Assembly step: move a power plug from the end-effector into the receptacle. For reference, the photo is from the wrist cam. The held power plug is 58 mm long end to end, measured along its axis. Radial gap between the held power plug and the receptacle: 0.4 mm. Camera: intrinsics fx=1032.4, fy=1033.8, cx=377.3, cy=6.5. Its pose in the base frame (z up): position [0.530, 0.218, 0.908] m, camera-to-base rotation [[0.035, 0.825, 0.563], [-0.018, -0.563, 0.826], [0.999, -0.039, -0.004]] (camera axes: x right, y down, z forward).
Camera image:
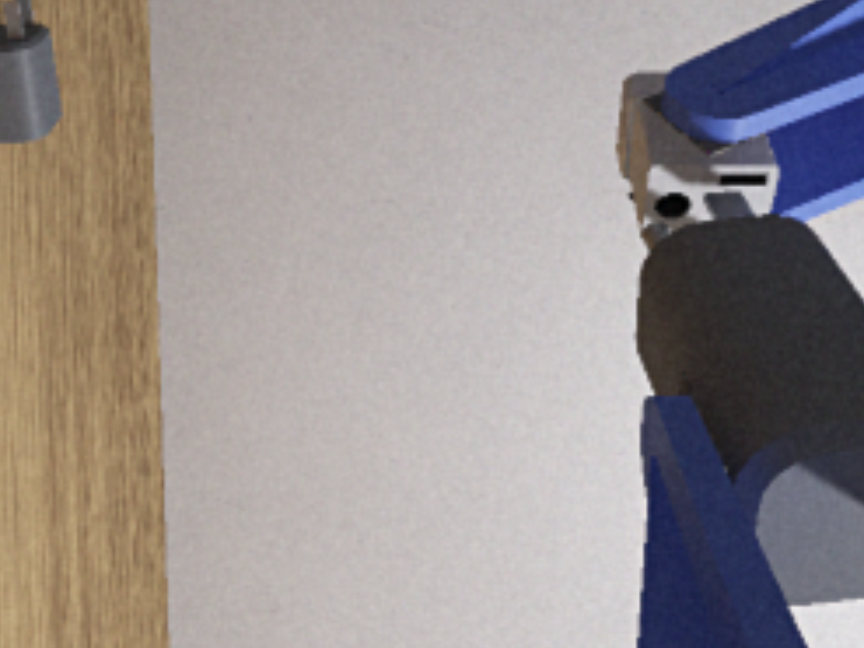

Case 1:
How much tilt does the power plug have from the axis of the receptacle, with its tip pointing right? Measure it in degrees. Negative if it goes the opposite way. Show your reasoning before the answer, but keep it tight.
Tip at [688, 227]
50 mm back along its center line: [821, 473]
If it were straight, that would be at [757, 509]
The difference has a component of 71.8 px right
At about 8.05 px/mm, that's 71.8 / 8.05 = 8.9 mm
Its rear end leans asin(8.9 / 50) = 10° that way, so its tip points left
Answer: -10
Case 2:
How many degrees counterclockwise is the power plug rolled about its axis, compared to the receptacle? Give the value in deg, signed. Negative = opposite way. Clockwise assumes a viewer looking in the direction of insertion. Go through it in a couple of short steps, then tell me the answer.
Across its tip, its midline runs from [640, 232] to [735, 222]
Matched to the receptacle, that would run from [640, 231] to [735, 223]
So it's rolled about 1° counterclockwise
Answer: 1
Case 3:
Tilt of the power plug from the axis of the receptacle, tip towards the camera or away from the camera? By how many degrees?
5° away
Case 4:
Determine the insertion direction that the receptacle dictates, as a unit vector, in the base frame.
[0.00, 1.00, 0.08]
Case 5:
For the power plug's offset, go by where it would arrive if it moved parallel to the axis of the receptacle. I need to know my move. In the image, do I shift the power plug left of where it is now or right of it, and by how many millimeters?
Right of it, 4.1 mm
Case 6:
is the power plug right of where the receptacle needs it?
no
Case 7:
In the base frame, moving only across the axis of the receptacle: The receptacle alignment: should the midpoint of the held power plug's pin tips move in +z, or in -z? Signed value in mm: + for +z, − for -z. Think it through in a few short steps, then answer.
Move right ≈ 4.1 mm, along [-0.31, -0.08, 0.95]
Move away from the camera ≈ -1.1 mm, along [0.95, -0.03, 0.30]
z: 4.1 × 0.95 + -1.1 × 0.3 = 3.6 mm
Answer: 3.6
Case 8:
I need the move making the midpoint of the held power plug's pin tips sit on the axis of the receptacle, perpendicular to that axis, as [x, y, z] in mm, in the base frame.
[-2.3, -0.3, 3.6]
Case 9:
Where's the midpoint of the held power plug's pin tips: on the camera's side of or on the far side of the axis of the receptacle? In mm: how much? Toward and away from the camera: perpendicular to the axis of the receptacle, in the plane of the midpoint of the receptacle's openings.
1.1 mm to the far side
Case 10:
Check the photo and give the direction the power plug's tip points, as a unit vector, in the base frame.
[0.14, 0.99, -0.06]
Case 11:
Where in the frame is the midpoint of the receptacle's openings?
[707, 206]
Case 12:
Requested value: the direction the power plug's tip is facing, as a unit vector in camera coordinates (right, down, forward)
[-0.07, -0.44, 0.90]
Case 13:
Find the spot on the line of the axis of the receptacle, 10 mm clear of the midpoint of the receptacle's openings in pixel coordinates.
[720, 250]
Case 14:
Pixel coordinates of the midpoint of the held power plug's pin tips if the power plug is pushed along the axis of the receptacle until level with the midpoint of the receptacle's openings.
[685, 215]
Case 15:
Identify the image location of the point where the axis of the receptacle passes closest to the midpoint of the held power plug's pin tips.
[711, 218]
